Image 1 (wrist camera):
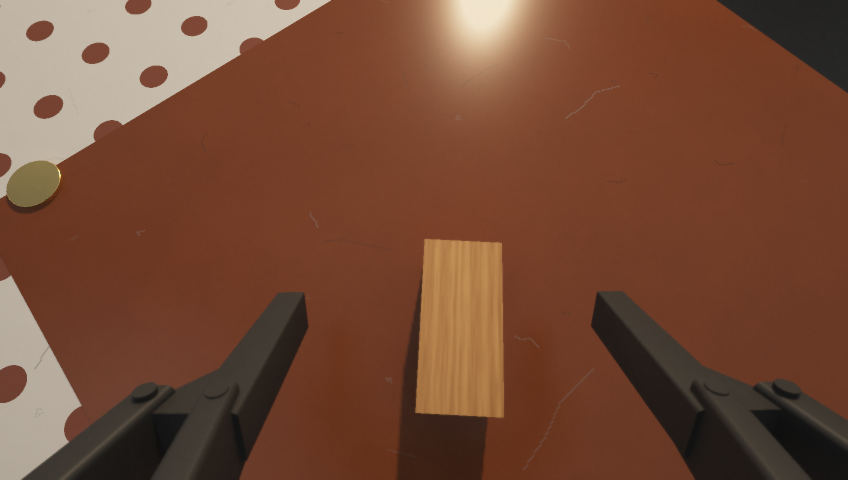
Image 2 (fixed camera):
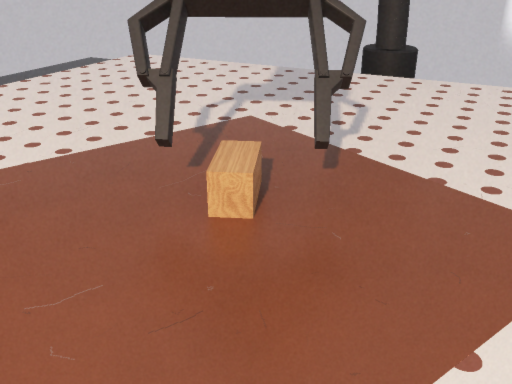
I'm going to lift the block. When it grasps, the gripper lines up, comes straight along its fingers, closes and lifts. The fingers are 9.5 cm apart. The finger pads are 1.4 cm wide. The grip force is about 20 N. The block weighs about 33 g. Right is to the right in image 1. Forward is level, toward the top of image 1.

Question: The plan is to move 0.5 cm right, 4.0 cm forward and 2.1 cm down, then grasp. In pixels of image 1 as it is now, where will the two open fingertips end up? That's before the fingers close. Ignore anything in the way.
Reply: (341, 221) and (572, 220)

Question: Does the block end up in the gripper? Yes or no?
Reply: Yes

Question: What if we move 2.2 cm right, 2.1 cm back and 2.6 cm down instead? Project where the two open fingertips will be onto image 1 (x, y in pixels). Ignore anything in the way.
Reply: (378, 376) and (629, 374)

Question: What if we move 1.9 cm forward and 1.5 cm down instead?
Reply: (321, 267) and (571, 266)
